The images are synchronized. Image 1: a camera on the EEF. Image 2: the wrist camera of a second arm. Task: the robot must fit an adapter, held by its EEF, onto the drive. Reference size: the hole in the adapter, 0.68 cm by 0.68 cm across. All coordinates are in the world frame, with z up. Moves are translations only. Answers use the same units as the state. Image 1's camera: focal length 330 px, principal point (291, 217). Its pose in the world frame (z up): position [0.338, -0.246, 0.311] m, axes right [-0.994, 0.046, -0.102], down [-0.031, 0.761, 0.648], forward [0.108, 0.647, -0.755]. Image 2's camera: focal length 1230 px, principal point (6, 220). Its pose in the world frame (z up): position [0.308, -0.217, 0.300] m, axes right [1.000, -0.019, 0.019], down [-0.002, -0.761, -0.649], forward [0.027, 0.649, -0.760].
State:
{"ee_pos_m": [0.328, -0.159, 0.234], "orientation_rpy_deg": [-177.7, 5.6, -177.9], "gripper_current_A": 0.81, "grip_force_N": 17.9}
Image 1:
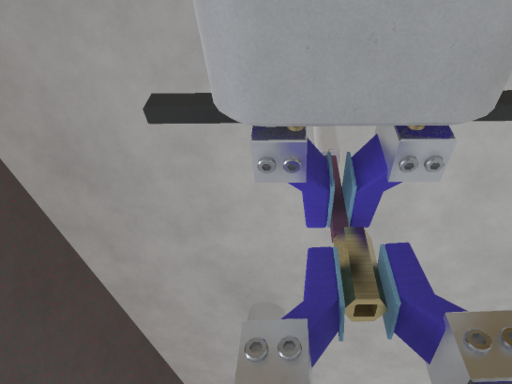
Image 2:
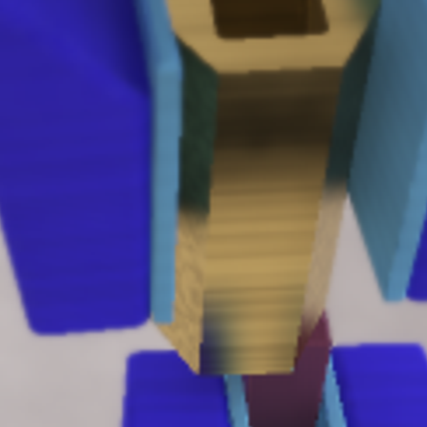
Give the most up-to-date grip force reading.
17.9 N
